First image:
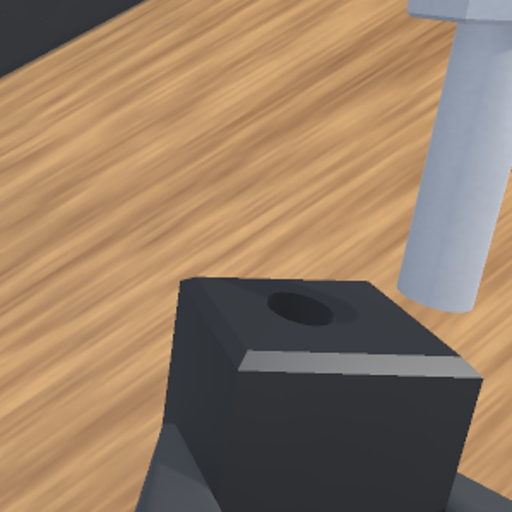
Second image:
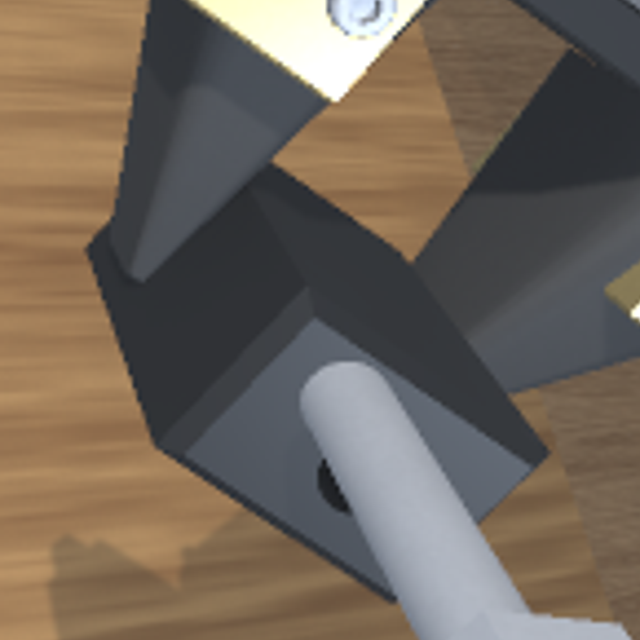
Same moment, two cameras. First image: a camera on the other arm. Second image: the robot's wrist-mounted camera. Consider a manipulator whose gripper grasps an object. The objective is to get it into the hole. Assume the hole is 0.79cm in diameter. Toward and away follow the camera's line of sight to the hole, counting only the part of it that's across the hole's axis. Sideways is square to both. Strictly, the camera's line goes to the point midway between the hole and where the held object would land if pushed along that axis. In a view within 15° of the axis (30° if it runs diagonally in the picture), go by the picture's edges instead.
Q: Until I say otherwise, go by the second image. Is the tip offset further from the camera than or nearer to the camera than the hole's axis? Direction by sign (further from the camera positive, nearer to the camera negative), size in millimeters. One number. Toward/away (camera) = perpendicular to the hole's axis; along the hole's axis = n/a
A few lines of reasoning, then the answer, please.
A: The second image: tip at [345, 400], hole at [363, 476]
The first image: tip at [433, 295], hole at [299, 308]
Let g be the gap along the axis, d the offset away from the second image's camera, and s the offset to the right in the second image
s ≈ 1.7 mm
In the second image it looks -5.6 mm out along the axis: 0.64 g + 0.76 d - 0.01 s = -5.6
In the first image it looks 5.6 mm out along the axis: 0.89 g - 0.06 d - 0.46 s = 5.6
Solving: g = 6.3 mm, d = -12.7 mm
Answer: -12.7
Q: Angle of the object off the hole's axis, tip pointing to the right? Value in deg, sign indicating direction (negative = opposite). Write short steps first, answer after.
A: Tip at [345, 400]
20 mm back along its center line: [443, 573]
If it were straight, that would be at [443, 573]
The difference has a component of 0.0 px to the left
At about 15.12 px/mm, that's 0.0 / 15.12 = 0.0 mm
Its rear end leans asin(0.0 / 20) = 0° that way
Answer: 0
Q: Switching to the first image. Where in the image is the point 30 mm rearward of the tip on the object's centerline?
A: [498, 36]
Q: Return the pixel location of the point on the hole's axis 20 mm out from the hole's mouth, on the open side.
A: [326, 163]
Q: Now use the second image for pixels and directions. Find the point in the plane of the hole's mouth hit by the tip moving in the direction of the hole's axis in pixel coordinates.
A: [319, 355]
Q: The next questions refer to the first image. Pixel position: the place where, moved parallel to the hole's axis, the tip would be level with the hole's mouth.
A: [421, 342]
